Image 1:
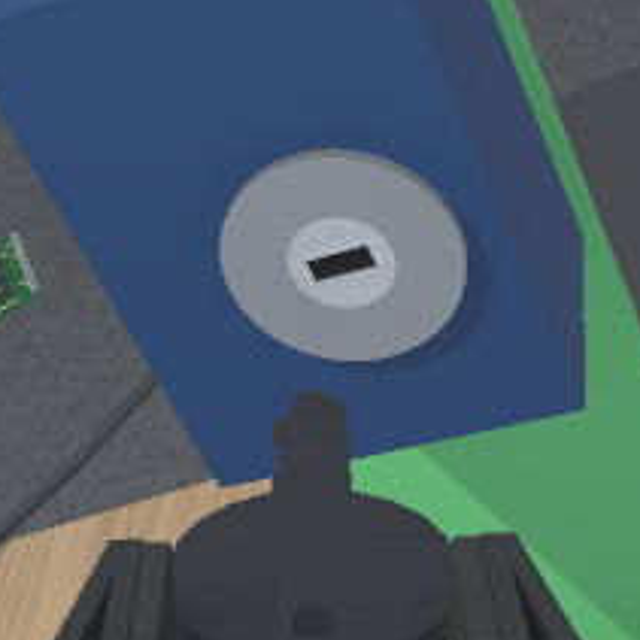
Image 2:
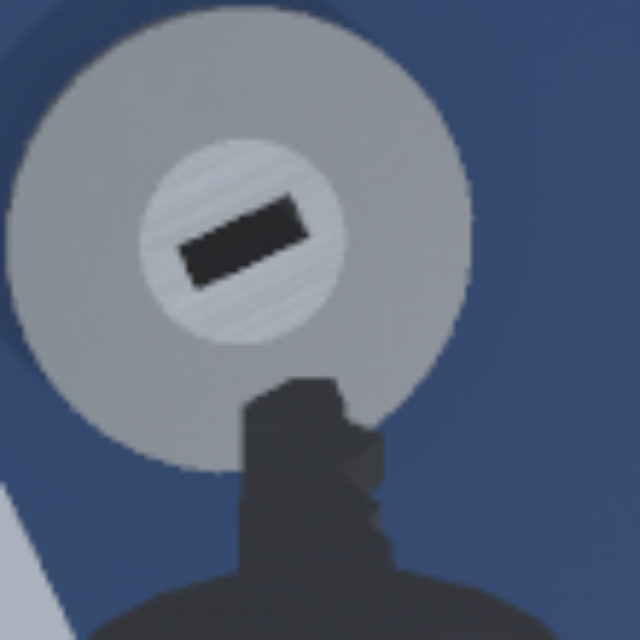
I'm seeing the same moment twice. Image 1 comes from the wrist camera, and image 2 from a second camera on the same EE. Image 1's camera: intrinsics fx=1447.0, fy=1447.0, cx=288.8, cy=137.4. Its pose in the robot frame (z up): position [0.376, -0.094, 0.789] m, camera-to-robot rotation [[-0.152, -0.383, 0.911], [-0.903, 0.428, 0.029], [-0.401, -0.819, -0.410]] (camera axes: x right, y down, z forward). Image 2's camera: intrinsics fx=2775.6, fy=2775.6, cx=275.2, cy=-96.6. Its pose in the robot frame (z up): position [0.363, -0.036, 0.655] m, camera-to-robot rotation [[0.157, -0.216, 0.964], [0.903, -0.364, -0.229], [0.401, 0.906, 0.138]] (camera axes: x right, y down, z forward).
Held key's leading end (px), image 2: (313, 399)
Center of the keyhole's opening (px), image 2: (243, 242)
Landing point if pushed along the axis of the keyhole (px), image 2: (236, 285)
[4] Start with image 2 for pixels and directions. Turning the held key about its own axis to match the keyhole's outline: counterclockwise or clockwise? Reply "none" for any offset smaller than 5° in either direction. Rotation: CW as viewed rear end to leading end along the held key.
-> Counterclockwise
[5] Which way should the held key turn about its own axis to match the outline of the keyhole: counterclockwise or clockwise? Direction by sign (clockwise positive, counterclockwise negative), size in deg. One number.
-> -22
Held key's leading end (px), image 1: (309, 401)
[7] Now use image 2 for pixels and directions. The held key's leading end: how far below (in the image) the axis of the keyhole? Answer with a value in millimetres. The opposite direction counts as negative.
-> 2.9
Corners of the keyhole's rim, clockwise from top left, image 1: (305, 261), (366, 244), (376, 265), (316, 281)
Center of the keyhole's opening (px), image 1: (341, 263)
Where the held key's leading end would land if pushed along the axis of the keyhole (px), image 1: (345, 244)
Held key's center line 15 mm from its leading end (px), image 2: (316, 541)
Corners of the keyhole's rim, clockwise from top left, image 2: (175, 246), (289, 192), (310, 237), (196, 291)
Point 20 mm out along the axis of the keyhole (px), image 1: (317, 365)
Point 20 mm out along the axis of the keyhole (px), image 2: (293, 310)
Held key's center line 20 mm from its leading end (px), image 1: (311, 504)
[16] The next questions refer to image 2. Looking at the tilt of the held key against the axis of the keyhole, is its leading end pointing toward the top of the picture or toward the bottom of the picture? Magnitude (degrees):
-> 13° up
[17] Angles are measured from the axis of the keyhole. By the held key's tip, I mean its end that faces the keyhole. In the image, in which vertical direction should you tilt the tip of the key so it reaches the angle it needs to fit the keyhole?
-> Down
